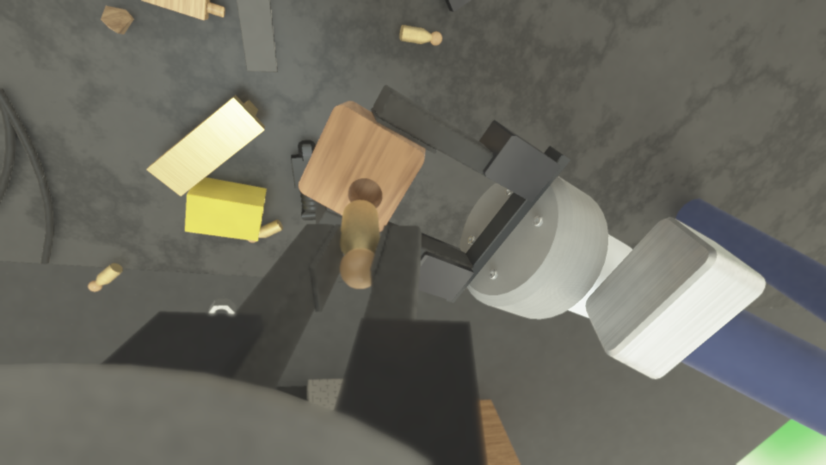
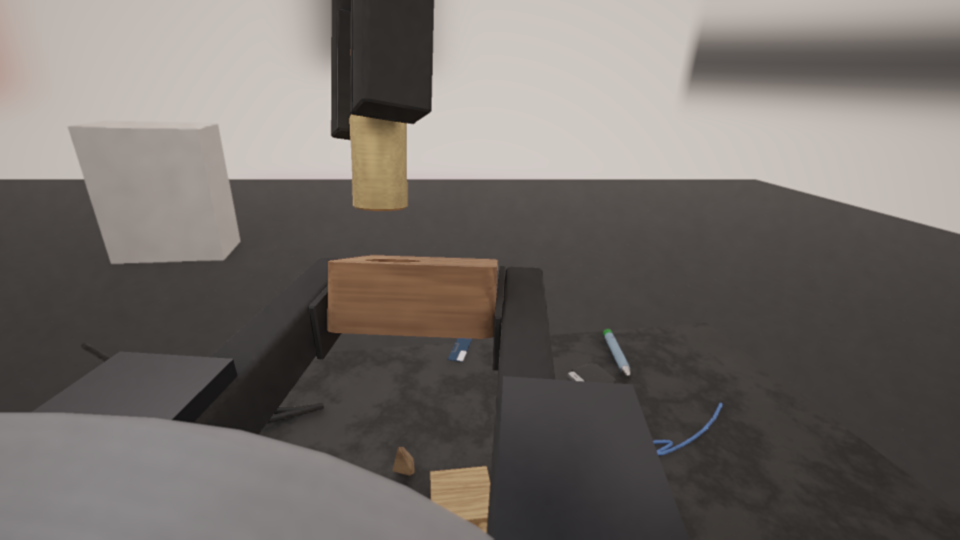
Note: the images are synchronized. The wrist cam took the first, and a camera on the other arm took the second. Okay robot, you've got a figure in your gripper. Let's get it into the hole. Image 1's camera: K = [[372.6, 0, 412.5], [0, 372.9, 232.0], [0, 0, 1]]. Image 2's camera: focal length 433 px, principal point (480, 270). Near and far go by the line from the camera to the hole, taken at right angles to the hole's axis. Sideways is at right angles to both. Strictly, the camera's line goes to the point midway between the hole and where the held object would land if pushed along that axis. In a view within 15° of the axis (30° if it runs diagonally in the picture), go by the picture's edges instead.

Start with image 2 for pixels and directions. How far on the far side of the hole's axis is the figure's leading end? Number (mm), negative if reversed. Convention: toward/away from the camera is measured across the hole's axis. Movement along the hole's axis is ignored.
-1.3

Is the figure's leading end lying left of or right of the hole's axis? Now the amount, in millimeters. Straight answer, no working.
3.2 mm left

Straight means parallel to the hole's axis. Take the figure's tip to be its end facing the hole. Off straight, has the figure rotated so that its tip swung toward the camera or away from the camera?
Away from the camera

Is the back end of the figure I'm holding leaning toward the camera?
Yes.
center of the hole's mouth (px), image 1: (365, 195)
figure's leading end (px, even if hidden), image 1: (360, 215)
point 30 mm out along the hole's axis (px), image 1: (348, 225)
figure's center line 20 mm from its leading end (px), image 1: (360, 243)
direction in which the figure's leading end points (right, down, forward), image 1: [-0.12, -0.49, 0.86]
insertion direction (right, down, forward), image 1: [0.06, -0.41, 0.91]
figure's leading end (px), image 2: (380, 207)
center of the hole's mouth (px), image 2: (393, 260)
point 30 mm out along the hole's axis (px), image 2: (395, 139)
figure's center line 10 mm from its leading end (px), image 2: (379, 165)
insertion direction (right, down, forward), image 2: [-0.03, 1.00, 0.07]
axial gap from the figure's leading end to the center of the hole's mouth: 13.1 mm
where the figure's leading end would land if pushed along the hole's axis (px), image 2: (379, 260)
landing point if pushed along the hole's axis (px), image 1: (366, 203)

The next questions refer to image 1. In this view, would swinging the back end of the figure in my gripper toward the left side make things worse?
No
